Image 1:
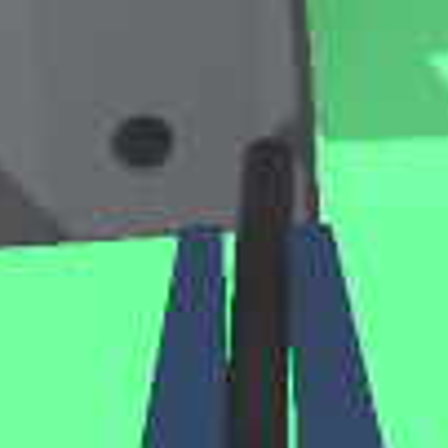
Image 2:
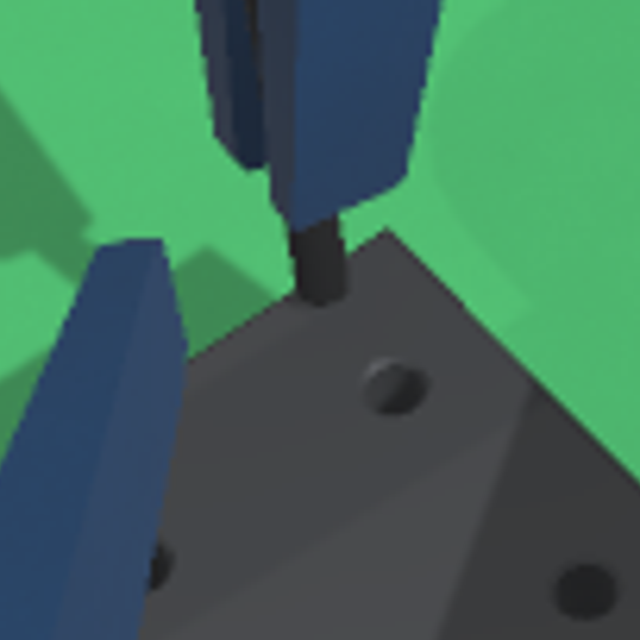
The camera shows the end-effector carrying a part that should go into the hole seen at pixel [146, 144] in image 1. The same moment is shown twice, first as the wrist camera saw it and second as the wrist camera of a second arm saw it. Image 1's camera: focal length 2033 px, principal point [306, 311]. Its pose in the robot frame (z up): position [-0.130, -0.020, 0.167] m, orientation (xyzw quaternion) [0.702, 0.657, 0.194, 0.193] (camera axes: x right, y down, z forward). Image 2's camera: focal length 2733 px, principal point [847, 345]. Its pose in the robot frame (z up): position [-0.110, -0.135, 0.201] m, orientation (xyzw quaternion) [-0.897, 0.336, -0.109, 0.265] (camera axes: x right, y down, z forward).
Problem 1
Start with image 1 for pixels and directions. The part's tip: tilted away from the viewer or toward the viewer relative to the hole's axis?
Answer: toward
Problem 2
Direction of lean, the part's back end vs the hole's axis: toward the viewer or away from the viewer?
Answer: away
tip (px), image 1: [268, 160]
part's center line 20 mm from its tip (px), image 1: [261, 308]
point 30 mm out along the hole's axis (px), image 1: [123, 359]
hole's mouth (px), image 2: [393, 386]
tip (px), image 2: [322, 284]
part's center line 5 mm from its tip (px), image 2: [316, 245]
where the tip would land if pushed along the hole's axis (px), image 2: [327, 303]
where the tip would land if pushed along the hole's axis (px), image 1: [268, 144]
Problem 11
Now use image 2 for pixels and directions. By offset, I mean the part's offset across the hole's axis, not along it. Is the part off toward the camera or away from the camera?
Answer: away from the camera
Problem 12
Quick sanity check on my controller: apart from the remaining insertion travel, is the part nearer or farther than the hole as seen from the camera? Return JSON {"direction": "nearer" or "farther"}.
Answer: {"direction": "farther"}
